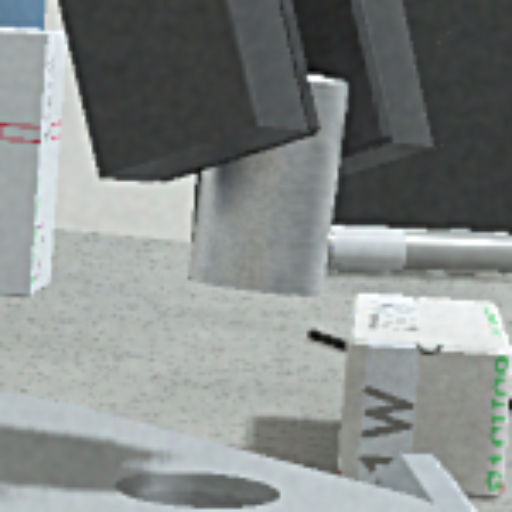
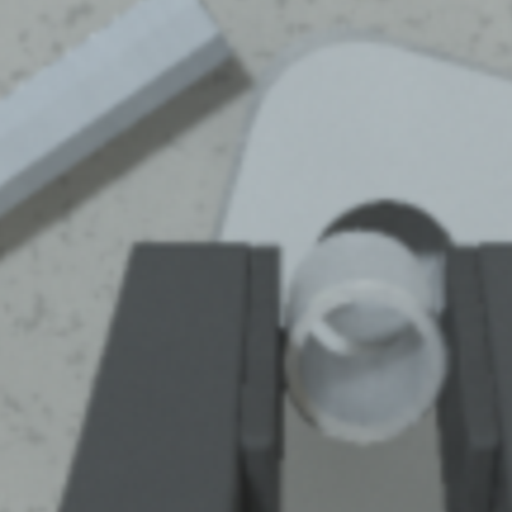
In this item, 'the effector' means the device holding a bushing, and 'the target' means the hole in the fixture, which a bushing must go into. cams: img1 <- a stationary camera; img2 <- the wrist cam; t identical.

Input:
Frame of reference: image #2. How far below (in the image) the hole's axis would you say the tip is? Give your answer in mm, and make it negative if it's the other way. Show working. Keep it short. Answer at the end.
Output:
Tip at (358, 302), hole at (384, 275)
Gap along the axis ≈ 19.3 mm
Pushed straight in, it lands at (341, 254)
Its miss has a component of 22.0 px up in the image
Scale that way ≈ 9.58 px/mm
Offset = 22.0 / 9.58 = 2.3 mm
=> -2.3
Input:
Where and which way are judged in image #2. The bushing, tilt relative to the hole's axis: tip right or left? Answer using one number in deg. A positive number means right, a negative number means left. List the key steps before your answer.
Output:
Tip at (358, 302)
20 mm back along its center line: (363, 361)
If it were straight, that would be at (381, 368)
The difference has a component of 18.1 px left
At about 12.82 px/mm, that's 18.1 / 12.82 = 1.4 mm
Its rear end leans asin(1.4 / 20) = 4° that way, so its tip points right
=> 4
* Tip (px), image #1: (255, 286)
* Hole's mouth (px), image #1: (197, 489)
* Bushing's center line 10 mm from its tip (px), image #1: (268, 183)
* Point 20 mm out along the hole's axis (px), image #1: (212, 279)
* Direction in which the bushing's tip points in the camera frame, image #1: [-0.12, 0.99, -0.04]
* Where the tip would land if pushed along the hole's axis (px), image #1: (241, 486)
